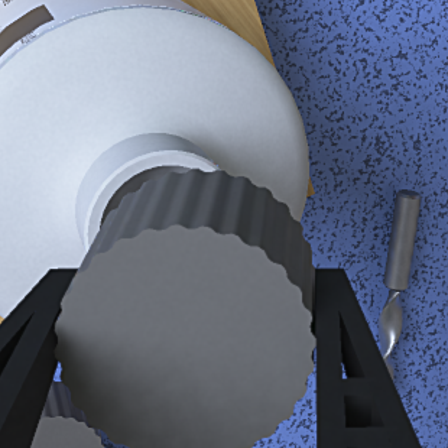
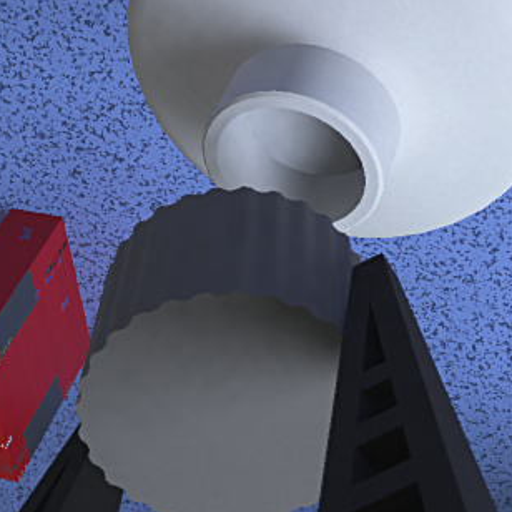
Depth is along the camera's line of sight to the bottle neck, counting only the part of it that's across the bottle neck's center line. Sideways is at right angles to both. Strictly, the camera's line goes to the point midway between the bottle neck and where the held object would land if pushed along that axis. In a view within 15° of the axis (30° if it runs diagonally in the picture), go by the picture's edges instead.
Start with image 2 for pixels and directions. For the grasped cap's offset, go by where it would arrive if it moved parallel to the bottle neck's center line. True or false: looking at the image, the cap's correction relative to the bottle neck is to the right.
False

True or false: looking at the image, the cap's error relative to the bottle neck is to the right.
True

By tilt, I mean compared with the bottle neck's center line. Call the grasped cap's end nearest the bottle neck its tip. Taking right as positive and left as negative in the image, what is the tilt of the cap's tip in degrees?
-12°

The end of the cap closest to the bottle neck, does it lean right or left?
It leans left.

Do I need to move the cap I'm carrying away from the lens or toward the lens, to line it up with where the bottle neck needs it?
I need to move it toward the lens.

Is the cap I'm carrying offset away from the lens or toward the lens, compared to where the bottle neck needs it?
It's offset away from the lens.

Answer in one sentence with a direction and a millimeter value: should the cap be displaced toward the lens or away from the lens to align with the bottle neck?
It should be displaced 1.2 mm toward the lens.

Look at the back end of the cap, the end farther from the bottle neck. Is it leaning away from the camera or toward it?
Toward it

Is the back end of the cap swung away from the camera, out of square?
No
